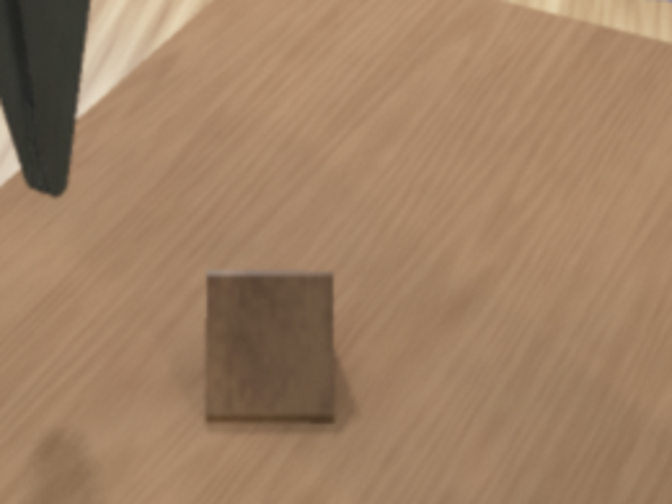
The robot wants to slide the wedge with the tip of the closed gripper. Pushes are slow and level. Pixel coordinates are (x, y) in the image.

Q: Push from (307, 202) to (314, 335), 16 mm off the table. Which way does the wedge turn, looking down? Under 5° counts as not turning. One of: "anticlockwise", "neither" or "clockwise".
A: clockwise
